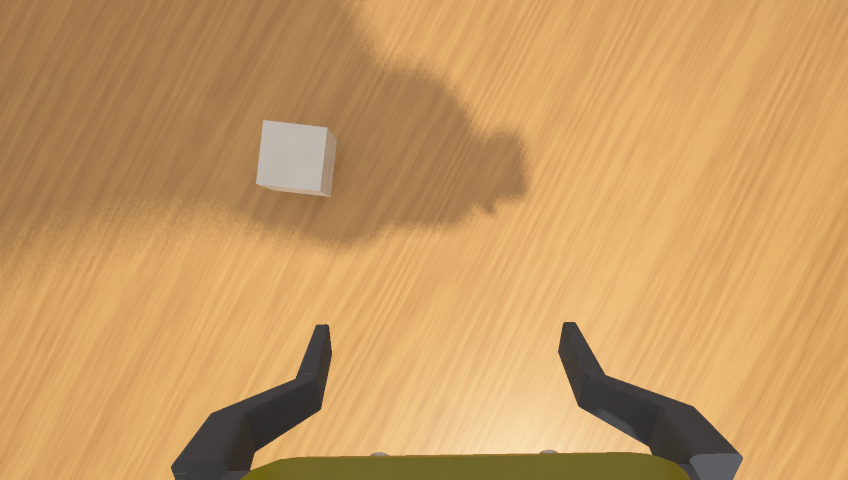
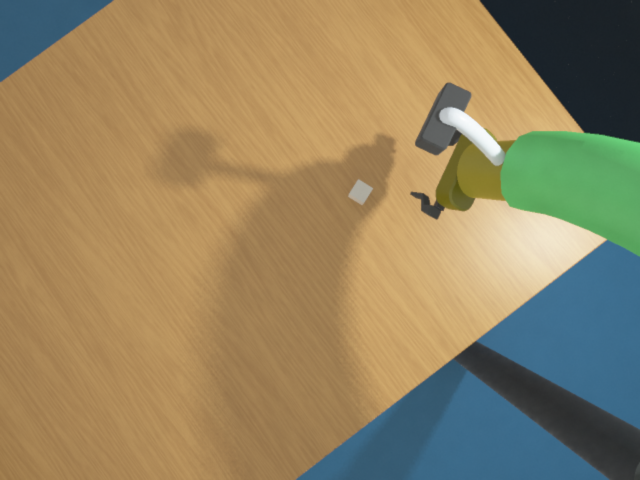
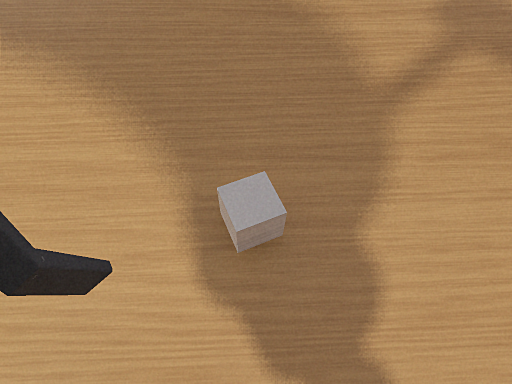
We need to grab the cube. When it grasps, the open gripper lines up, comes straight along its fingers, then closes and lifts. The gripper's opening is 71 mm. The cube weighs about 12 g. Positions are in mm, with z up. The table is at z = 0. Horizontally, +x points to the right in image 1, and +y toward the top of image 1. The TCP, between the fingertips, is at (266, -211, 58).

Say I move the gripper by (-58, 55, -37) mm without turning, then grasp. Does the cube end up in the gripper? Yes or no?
Yes
